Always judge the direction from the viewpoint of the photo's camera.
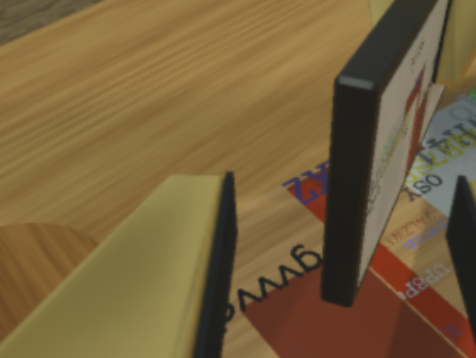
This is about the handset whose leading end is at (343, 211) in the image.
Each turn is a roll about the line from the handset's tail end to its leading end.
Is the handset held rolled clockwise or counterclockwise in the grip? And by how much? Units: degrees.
Clockwise, 1.7 deg
